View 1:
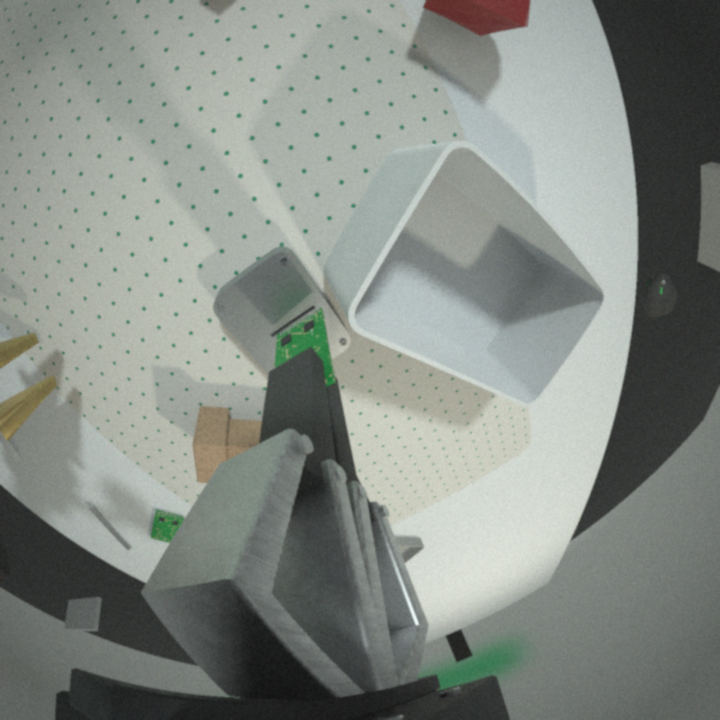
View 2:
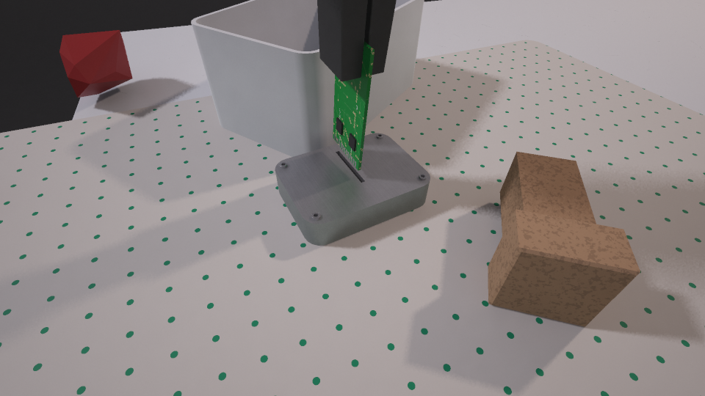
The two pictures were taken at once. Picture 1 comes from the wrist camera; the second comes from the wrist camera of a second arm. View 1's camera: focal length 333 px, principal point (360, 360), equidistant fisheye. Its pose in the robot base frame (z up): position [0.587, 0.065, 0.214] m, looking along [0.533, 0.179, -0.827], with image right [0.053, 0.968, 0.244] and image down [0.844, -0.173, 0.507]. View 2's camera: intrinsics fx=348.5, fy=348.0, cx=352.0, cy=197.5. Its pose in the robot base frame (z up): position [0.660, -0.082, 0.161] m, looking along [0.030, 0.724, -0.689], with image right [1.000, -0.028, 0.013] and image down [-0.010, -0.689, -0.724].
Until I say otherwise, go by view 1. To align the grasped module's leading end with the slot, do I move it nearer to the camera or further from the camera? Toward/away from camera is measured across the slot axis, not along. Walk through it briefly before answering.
View 1: leading end at (299, 321), slot at (292, 321)
View 2: leading end at (346, 153), slot at (349, 165)
Let g be the gap along the axis, d the offset away from view 1's camera, and s the offset to the right in view 1
s ≈ 3.6 mm
In view 1 it looks 0.8 mm out along the axis: 0.41 g + 0.91 d - 0.02 s = 0.8
In view 2 it looks 6.7 mm out along the axis: 0.78 g + 0.03 d + 0.62 s = 6.7
Solving: g = 5.8 mm, d = -1.7 mm
So: further
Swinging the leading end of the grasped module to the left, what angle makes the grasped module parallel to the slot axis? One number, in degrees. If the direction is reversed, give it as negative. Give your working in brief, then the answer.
Leading end at (299, 321)
20 mm back along its center line: (300, 340)
If it were straight, that would be at (302, 338)
The difference has a component of 3.3 px to the left
At about 2.06 px/mm, that's 3.3 / 2.06 = 1.6 mm
Its tail end leans asin(1.6 / 20) = 5° that way, so its leading end points to the right
So: +5
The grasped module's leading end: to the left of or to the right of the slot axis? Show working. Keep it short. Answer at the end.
Leading end at (299, 321), slot at (292, 321)
Gap along the axis ≈ 5.8 mm
Pushed straight in, it lands at (298, 317)
Its miss has a component of 6.5 px to the right
Scale that way ≈ 1.81 px/mm
Offset = 6.5 / 1.81 = 3.6 mm
So: right
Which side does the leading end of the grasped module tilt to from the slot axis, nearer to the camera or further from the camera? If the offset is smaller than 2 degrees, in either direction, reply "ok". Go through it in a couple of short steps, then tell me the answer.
Leading end at (299, 321)
20 mm back along its center line: (300, 340)
If it were straight, that would be at (302, 338)
The difference has a component of 1.8 px further from the camera
At about 1.83 px/mm, that's 1.8 / 1.83 = 1.0 mm
Its tail end leans asin(1.0 / 20) = 3° that way, so its leading end points nearer to the camera
So: nearer
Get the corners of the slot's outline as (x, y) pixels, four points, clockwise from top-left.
(270, 334), (313, 305), (315, 308), (272, 337)
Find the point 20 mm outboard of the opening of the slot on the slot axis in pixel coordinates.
(295, 337)
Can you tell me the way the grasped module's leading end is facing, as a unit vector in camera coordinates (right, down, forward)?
[-0.17, -0.56, 0.81]
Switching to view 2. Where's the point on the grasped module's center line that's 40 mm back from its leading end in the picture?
(351, 85)
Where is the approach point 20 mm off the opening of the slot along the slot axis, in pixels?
(349, 134)
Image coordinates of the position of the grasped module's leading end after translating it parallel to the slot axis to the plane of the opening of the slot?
(346, 161)
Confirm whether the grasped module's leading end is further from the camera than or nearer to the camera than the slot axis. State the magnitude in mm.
further, 3.5 mm
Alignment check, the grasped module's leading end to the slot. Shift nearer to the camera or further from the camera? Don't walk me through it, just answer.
nearer
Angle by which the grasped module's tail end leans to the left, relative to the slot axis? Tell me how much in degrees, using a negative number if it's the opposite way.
-3
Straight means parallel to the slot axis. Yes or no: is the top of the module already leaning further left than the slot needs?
no
